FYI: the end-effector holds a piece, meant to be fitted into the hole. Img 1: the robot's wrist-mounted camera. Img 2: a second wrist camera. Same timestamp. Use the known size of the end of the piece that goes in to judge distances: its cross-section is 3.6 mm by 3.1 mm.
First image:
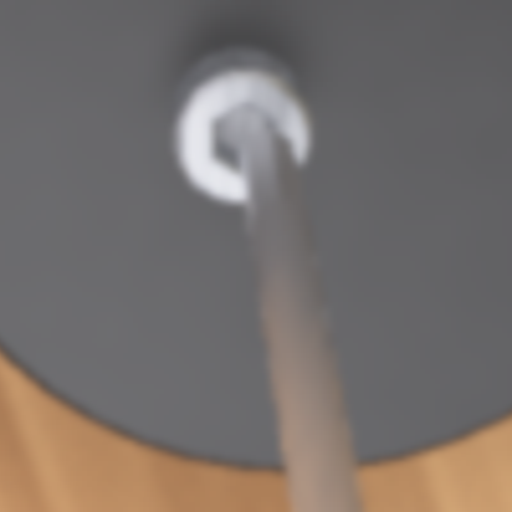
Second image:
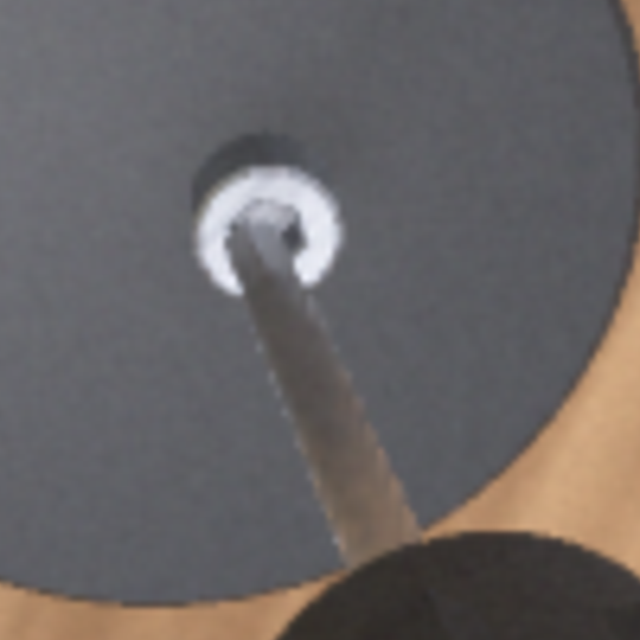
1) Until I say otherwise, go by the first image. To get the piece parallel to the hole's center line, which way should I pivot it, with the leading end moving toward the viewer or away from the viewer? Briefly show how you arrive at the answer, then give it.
Leading end at (266, 152)
30 mm back along its center line: (309, 398)
If it were straight, that would be at (311, 333)
The difference has a component of 64.1 px away from the viewer
At about 17.72 px/mm, that's 64.1 / 17.72 = 3.6 mm
Its back end leans asin(3.6 / 30) = 7° that way, so its leading end points toward the viewer
=> away
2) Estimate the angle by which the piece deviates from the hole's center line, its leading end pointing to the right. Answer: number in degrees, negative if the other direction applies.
2
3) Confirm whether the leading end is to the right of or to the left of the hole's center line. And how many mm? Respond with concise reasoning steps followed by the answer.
Leading end at (266, 152), hole at (243, 140)
Gap along the axis ≈ 2.8 mm
Pushed straight in, it lands at (263, 137)
Its miss has a component of 19.1 px to the right
Scale that way ≈ 16.46 px/mm
Offset = 19.1 / 16.46 = 1.2 mm
=> 1.2 mm right
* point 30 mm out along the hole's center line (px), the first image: (284, 317)
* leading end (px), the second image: (253, 246)
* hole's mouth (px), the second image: (268, 237)
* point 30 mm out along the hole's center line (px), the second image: (301, 481)
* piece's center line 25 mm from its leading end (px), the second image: (320, 402)
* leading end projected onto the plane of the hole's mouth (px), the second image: (250, 226)
